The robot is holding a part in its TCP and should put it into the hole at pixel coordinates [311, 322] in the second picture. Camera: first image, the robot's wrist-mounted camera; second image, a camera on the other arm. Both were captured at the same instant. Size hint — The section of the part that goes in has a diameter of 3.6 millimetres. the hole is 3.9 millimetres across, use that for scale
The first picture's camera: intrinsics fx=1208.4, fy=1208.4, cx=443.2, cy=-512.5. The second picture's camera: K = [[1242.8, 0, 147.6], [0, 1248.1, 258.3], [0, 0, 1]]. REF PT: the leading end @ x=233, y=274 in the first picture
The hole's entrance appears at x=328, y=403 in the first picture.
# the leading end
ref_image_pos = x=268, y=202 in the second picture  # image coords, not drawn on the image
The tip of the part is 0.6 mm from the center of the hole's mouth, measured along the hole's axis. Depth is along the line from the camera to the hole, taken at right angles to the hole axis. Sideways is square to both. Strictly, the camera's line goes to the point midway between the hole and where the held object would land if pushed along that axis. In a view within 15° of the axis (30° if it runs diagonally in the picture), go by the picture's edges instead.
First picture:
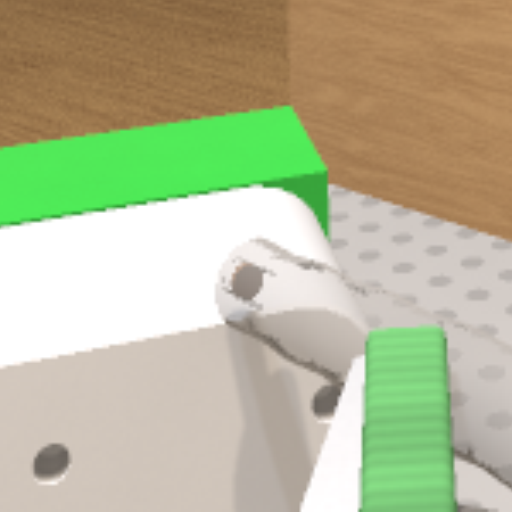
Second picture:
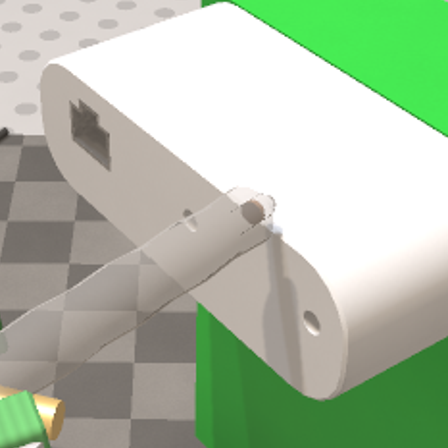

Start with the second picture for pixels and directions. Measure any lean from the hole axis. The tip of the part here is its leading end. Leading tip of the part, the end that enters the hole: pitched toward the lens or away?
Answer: Away
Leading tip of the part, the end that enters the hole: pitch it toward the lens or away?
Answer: Toward the lens
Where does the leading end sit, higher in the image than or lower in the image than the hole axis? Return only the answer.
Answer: higher
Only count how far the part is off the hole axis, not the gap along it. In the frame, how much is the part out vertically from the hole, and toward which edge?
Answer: 19.2 mm, toward the top edge
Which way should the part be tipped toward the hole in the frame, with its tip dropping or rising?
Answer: dropping
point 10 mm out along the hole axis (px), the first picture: x=345, y=450
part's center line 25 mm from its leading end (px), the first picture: x=330, y=323
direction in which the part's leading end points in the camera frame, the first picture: [-0.54, 0.31, 0.78]
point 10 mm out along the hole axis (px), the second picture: x=260, y=348
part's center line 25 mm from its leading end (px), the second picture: x=166, y=267
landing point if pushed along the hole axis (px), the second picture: x=271, y=201
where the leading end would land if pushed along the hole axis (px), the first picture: x=232, y=272
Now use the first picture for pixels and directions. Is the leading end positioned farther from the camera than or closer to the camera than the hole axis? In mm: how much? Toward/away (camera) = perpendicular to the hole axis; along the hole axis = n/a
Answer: 18.9 mm closer
